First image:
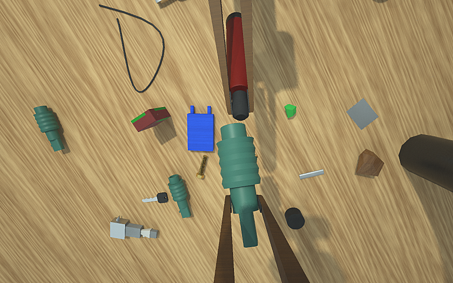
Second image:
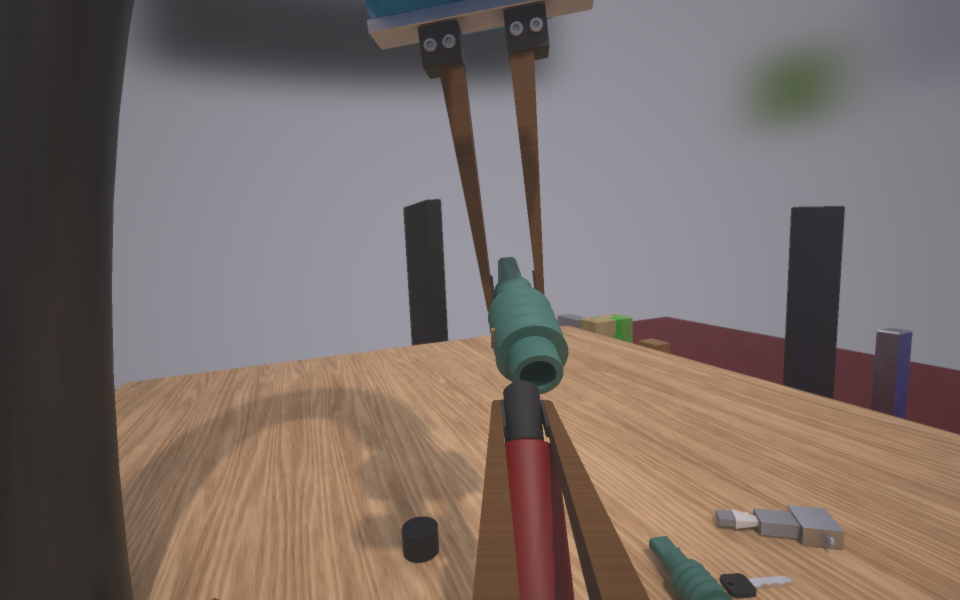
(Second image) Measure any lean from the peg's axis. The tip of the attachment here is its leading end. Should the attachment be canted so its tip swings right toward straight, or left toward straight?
Left
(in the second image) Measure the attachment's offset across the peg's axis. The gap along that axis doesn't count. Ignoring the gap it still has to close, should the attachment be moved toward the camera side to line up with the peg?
Yes
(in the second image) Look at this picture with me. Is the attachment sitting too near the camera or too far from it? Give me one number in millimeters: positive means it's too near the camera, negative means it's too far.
-3.1 mm
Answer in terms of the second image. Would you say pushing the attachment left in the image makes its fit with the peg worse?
No
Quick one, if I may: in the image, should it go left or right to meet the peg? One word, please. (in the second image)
left
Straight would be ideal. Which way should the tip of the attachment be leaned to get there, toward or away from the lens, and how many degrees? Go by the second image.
Away from the lens, 18°
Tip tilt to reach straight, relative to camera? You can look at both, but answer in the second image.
18° away from the camera.
